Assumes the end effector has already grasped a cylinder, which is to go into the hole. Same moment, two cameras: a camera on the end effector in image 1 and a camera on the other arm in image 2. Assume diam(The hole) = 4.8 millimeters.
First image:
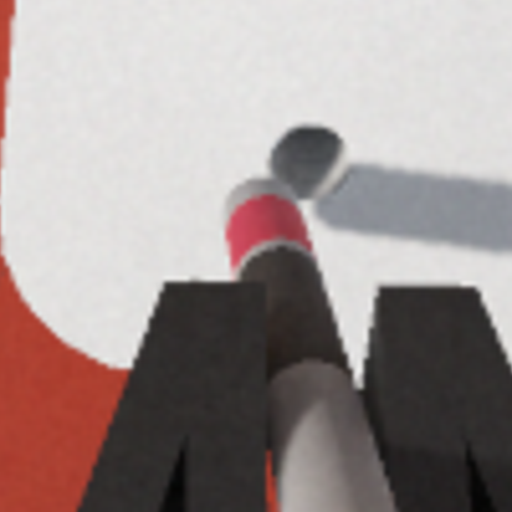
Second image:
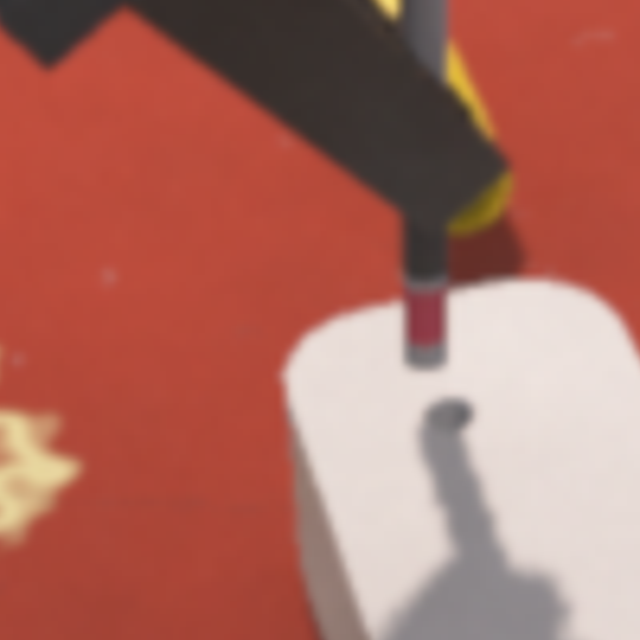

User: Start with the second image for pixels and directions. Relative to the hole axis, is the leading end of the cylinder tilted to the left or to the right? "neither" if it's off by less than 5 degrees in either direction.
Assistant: neither
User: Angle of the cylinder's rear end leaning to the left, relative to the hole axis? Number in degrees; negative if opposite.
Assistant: -2
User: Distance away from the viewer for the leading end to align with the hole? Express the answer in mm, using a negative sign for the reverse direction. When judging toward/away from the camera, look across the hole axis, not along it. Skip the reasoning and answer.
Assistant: -3
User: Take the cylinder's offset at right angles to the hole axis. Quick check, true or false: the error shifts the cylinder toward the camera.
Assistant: False
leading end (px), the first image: [260, 212]
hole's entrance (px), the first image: [311, 164]
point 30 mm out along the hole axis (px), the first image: [363, 392]
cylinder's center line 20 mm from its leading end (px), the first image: [297, 356]
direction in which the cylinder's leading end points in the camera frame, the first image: [-0.08, -0.29, 0.95]
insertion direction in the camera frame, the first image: [-0.05, -0.31, 0.95]
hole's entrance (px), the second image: [450, 413]
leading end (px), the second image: [425, 359]
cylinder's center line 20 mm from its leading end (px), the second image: [424, 196]
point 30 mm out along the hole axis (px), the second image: [439, 162]
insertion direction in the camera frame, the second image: [0.01, 0.88, 0.48]
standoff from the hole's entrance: 5 mm
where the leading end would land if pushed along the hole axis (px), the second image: [427, 396]
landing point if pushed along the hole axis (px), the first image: [256, 183]
